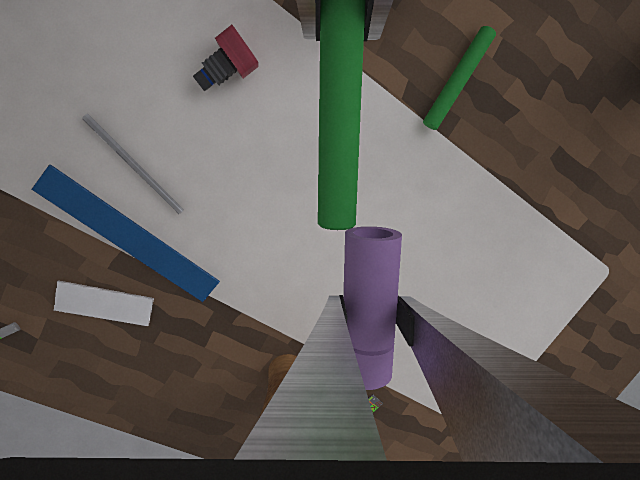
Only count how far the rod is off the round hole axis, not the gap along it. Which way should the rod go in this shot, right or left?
It should go right.
